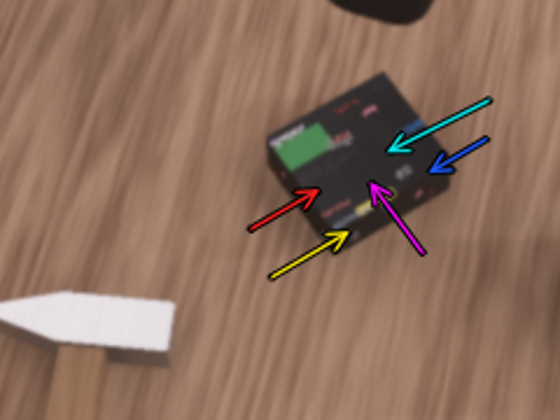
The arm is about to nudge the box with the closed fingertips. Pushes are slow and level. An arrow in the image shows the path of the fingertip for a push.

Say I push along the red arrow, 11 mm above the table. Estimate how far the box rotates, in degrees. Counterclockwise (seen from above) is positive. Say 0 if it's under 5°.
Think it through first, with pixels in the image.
The push goes from [250, 229] to [316, 191].
In the image, it goes mostly right.
The center of mass is at [358, 163].
The push's line passes through the center of mass.
Pushing right, through the center of mass, slides it with almost no turn.
Answer: 0
